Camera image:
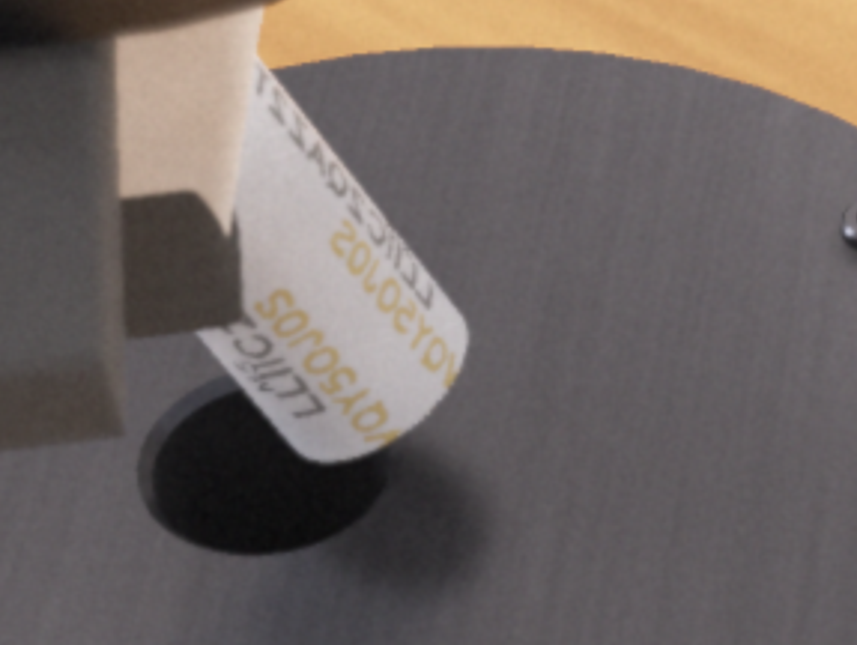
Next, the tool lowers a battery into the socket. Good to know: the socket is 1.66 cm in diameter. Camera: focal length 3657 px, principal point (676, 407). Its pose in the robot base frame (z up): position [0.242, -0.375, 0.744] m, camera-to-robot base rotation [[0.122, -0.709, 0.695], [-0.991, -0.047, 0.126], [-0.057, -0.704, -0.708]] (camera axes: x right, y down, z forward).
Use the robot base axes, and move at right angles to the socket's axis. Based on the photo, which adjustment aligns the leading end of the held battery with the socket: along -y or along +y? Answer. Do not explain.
+y

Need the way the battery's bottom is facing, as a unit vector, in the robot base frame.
[0.00, -0.44, -0.90]

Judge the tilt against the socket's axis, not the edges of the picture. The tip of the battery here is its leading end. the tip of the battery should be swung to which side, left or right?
left

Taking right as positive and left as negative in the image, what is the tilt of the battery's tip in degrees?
25°

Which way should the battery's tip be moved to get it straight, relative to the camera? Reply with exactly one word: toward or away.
away

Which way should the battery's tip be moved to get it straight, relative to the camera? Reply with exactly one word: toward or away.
away

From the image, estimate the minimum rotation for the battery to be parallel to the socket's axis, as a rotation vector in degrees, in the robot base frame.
[26, 0, 0]

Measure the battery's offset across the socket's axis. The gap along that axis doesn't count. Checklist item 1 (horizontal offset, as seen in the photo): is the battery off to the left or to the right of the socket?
Right
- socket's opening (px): (269, 457)
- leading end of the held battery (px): (379, 383)
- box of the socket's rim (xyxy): [150, 373, 389, 546]
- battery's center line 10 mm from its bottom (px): (298, 284)
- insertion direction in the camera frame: [0.06, 0.70, 0.71]
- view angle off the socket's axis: 45°
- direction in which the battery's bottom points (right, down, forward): [0.49, 0.65, 0.58]
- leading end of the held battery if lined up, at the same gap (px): (257, 393)
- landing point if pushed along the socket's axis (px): (390, 448)
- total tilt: 26°
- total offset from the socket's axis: 8.3 mm
